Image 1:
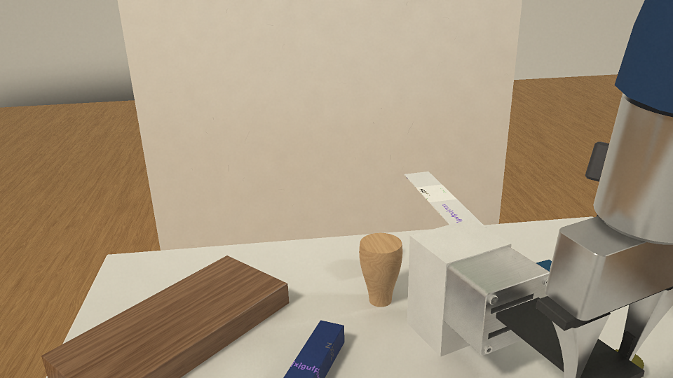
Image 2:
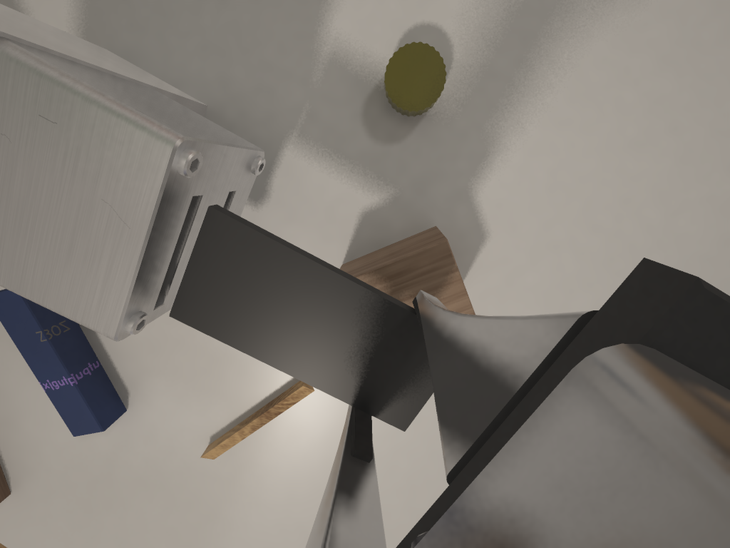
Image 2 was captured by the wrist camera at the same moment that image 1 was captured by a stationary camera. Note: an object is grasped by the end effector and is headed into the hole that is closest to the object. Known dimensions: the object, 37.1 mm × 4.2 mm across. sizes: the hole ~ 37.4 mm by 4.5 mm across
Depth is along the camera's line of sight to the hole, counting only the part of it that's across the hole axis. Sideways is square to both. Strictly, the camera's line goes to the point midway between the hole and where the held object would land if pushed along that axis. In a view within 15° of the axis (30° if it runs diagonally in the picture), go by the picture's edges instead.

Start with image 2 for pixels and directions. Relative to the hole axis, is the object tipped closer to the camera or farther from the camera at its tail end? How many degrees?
0°
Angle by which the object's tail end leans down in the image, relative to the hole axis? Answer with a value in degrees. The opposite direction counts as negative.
0
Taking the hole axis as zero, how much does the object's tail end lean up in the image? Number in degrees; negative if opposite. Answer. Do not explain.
0
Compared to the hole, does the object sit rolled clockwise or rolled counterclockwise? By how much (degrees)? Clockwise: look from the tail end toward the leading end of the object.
0°
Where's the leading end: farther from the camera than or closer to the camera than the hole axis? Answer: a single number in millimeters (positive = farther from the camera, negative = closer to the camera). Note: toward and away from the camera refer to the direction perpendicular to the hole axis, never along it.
0
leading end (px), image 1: x=517, y=307
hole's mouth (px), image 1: x=512, y=303
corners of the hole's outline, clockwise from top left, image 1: x=491, y=308, x=533, y=293, x=533, y=299, x=490, y=314
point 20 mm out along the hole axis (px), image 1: x=534, y=319
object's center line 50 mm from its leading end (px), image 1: x=576, y=351
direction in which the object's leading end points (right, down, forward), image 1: [-0.44, -0.35, 0.83]
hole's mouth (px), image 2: x=177, y=254
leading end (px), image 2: x=191, y=262
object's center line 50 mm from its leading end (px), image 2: x=344, y=339
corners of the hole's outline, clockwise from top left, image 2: x=193, y=196, x=202, y=195, x=164, y=303, x=154, y=309
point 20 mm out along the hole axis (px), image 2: x=240, y=287
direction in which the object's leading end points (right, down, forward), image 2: [-0.88, -0.47, -0.08]
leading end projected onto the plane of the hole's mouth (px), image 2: x=177, y=254
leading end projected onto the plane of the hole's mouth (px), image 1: x=512, y=303
